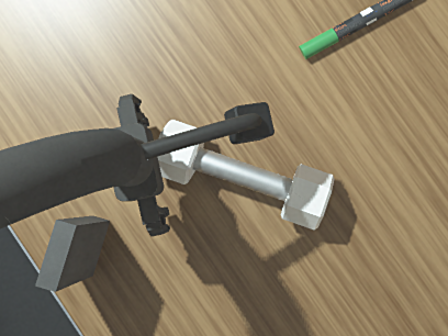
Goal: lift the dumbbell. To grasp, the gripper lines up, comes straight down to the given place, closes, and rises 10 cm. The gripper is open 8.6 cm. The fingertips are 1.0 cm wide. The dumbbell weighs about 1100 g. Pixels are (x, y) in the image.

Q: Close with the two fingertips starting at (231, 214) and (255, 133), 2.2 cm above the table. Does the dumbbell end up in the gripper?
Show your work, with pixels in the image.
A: Way in: clear.
The fingers overlap it by 1.6 cm from their tips.
Width at the pads: 2.4 cm
Once gripped, the pads press on it head-on.
Weight: about 1100 g
Center of mass: (242, 174), 0.1 cm horizontally from the middle of where it's gripped
The pads can hold that.
Answer: Yes
